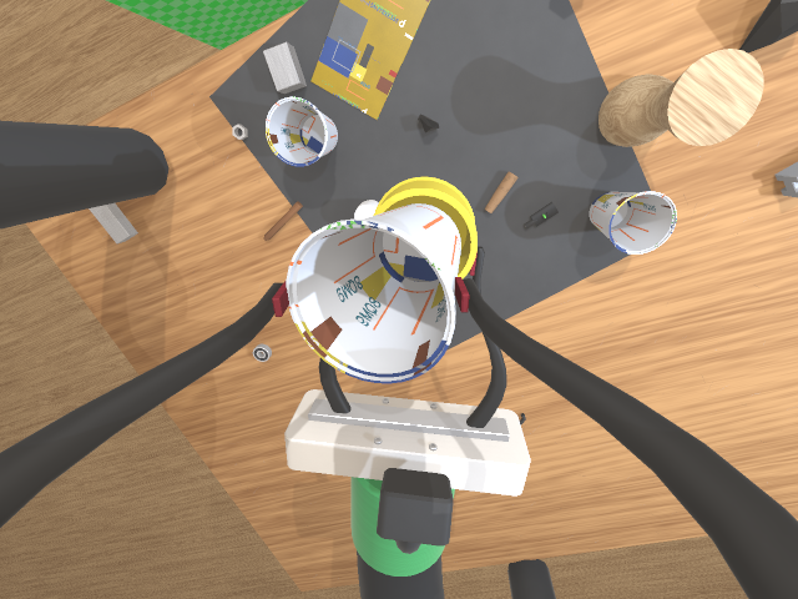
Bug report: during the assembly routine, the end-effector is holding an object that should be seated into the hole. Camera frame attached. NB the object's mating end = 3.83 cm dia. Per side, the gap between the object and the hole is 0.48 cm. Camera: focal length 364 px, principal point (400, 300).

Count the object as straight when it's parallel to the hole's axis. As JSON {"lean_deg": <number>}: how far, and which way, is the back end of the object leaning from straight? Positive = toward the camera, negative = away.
{"lean_deg": -2}
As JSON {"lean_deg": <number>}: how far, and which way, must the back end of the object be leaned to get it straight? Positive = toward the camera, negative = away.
{"lean_deg": 2}
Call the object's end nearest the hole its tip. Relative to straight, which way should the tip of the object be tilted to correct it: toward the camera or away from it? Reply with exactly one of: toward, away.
away
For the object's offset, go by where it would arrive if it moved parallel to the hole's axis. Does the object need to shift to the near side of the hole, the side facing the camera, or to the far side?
far
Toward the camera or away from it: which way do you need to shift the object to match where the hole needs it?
Away
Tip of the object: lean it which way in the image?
Left
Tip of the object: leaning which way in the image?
Right
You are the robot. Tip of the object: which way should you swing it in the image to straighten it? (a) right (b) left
b
